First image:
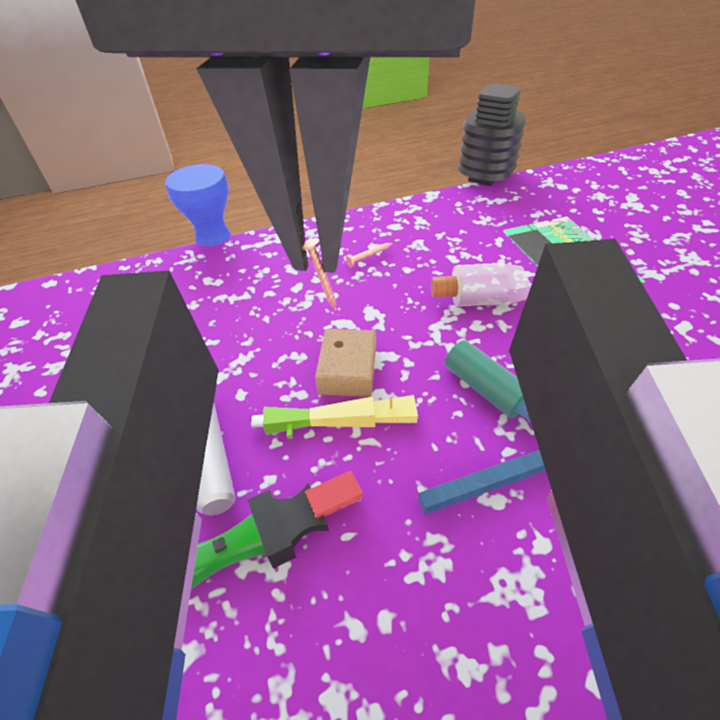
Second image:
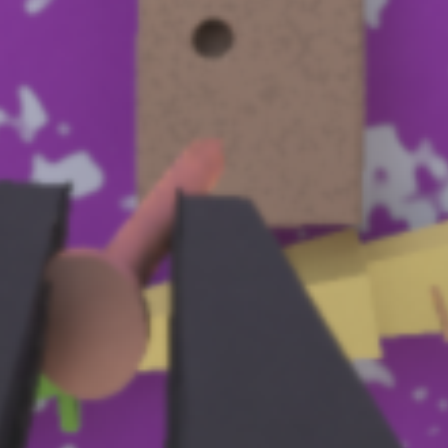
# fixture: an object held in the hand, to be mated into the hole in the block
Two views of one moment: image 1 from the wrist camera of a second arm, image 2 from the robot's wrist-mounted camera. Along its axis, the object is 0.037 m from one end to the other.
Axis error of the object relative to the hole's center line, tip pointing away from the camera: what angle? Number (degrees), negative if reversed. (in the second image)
9

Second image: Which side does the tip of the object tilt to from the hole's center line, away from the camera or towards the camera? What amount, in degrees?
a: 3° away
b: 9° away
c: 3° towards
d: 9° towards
b

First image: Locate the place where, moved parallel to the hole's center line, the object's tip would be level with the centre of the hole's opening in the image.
[339, 344]

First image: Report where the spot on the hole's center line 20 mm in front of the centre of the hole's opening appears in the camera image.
[336, 316]

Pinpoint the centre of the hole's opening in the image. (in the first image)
[338, 344]

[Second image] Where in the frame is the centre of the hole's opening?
[212, 40]

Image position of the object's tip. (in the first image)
[335, 309]

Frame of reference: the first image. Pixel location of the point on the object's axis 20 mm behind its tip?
[322, 275]

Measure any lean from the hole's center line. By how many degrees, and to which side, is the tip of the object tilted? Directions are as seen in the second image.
16° to the right

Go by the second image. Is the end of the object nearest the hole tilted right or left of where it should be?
right

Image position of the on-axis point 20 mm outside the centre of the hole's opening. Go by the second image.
[216, 117]

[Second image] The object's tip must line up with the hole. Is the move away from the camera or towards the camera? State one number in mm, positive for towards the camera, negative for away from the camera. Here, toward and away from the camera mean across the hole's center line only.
0.1

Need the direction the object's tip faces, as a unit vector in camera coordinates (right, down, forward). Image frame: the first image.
[0.30, 0.76, 0.58]

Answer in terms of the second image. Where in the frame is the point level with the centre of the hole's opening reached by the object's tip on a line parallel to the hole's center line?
[213, 41]

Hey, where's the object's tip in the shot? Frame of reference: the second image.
[219, 140]

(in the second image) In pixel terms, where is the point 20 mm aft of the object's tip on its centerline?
[159, 222]
